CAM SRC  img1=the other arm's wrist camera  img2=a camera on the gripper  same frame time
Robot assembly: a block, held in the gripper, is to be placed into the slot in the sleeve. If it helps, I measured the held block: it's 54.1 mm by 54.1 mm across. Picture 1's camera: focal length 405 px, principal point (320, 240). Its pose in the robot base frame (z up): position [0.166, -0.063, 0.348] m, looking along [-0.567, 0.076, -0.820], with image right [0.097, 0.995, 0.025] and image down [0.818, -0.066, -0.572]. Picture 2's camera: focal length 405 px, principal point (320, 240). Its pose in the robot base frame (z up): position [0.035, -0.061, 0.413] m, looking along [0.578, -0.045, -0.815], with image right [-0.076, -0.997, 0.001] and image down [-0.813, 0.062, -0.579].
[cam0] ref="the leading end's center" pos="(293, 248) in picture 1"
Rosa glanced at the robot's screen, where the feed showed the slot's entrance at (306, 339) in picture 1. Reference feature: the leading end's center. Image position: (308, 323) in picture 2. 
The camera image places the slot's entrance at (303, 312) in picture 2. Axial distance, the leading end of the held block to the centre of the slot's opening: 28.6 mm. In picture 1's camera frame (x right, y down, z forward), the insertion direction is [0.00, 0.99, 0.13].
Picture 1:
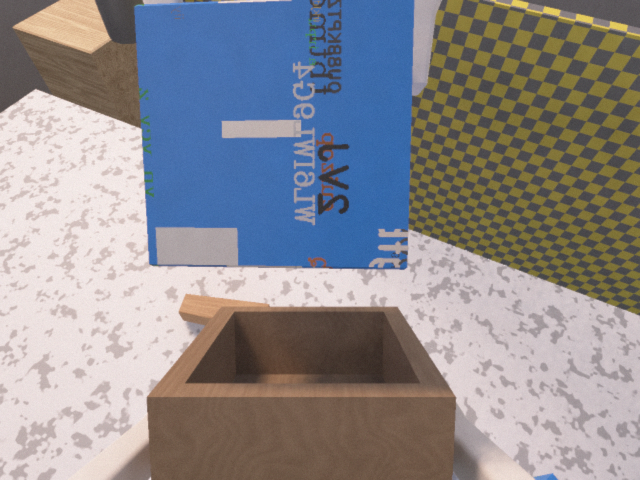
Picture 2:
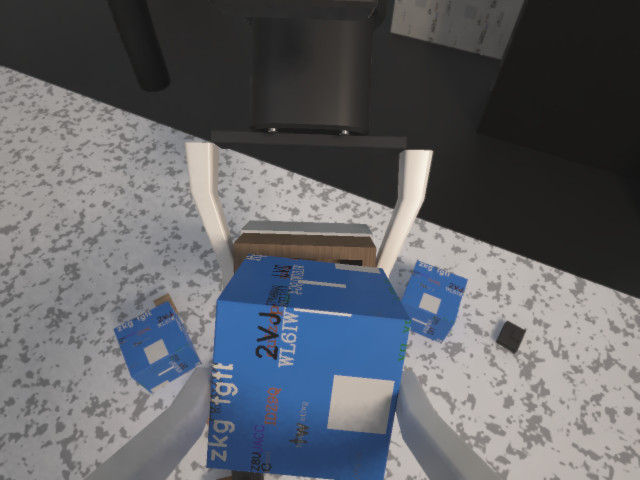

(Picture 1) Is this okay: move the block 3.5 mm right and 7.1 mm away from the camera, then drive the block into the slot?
Not yet. Turn the block 5° counterclockwise, as seen from its rear end. Then make that move, and guide it straight in.
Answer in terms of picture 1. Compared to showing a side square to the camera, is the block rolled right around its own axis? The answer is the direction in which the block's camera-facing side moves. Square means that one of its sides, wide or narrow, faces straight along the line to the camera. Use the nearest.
no
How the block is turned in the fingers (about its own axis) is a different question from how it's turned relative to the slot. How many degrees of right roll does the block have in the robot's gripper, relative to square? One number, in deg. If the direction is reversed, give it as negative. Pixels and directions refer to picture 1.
-5
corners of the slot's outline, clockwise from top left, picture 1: (234, 311), (383, 311), (420, 383), (184, 383)
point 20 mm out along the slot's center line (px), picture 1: (306, 274)
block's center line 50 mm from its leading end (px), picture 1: (291, 56)
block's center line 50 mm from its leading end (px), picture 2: (304, 393)
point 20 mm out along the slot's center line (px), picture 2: (301, 330)
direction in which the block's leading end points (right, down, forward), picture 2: [0.00, -0.21, 0.98]
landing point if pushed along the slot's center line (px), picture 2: (310, 298)
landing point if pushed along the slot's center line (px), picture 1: (294, 349)
